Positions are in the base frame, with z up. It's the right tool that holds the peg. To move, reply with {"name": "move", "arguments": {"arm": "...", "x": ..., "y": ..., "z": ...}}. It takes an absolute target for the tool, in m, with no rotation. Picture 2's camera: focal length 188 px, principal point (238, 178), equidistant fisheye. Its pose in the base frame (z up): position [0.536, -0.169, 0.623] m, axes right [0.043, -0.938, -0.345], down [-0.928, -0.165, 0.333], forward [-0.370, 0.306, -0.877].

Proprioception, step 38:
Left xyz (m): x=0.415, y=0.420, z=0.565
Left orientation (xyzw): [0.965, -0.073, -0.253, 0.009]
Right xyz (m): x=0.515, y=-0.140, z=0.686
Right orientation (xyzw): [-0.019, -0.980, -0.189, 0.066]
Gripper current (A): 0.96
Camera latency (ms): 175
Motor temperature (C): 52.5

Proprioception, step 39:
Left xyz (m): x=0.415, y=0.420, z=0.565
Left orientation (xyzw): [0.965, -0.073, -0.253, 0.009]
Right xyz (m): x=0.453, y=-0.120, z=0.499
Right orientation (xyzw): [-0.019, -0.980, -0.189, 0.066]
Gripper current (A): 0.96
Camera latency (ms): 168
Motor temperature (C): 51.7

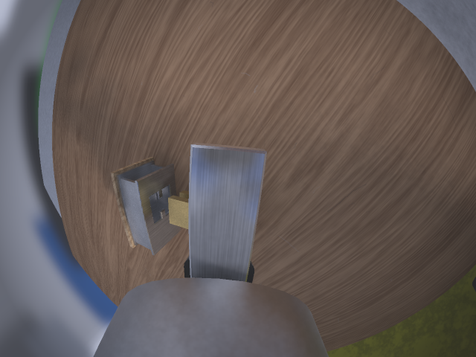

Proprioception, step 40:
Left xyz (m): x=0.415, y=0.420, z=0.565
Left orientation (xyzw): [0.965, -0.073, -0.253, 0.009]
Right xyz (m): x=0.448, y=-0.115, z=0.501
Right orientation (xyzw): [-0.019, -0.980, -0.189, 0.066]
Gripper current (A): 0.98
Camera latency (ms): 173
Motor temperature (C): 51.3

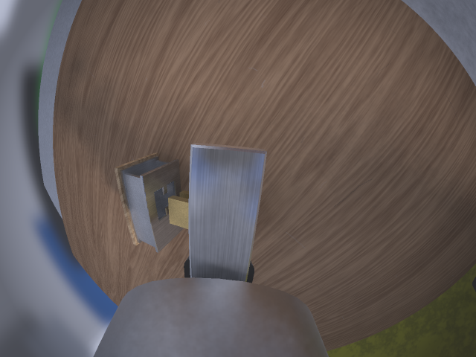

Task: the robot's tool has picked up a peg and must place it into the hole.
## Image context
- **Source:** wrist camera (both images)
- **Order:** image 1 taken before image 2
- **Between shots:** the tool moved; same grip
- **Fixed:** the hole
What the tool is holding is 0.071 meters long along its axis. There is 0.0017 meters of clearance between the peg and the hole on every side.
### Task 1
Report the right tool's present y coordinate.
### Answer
-0.115
